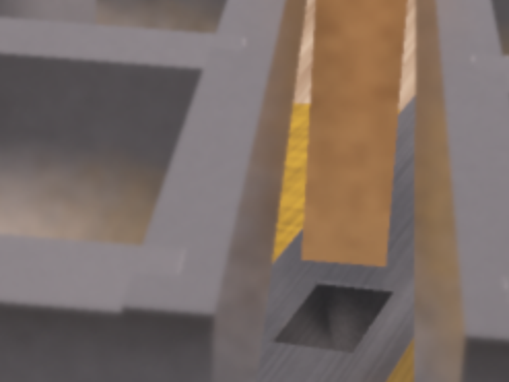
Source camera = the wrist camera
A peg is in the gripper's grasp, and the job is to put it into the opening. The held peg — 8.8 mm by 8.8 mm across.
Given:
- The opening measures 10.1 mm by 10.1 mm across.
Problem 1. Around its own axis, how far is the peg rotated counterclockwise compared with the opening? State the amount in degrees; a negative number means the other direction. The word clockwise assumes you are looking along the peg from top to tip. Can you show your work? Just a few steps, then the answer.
Across its tip, its midline runs from [304, 230] to [386, 236]
Matched to the opening, that would run from [309, 218] to [382, 248]
So it's rolled about 25° counterclockwise
So: 25
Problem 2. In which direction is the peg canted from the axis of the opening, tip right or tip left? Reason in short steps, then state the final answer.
Tip at [345, 233]
20 mm back along its center line: [356, 74]
If it were straight, that would be at [299, 62]
The difference has a component of 50.6 px right
At about 9.65 px/mm, that's 50.6 / 9.65 = 5.2 mm
Its top leans asin(5.2 / 20) = 15° that way, so its tip points left
So: left
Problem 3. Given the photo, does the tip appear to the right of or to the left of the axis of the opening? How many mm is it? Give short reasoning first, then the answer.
Tip at [345, 233], opening at [333, 314]
Gap along the axis ≈ 9.0 mm
Pushed straight in, it lands at [365, 307]
Its miss has a component of 32.8 px right
Scale that way ≈ 9.23 px/mm
Offset = 32.8 / 9.23 = 3.6 mm
So: right, 3.6 mm
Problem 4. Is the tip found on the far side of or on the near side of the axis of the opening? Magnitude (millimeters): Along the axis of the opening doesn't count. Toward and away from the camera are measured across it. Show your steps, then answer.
Tip at [345, 233], opening at [333, 314]
Gap along the axis ≈ 9.0 mm
Pushed straight in, it lands at [365, 307]
Its miss has a component of 3.3 px to the near side
Scale that way ≈ 5.46 px/mm
Offset = 3.3 / 5.46 = 0.6 mm
So: near side, 0.6 mm
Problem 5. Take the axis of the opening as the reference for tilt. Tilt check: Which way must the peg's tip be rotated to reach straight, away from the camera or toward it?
The tip must be rotated 13° toward the camera.
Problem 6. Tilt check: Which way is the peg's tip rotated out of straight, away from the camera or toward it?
The tip is rotated 13° away from the camera.
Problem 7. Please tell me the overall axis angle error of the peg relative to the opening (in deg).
20 degrees
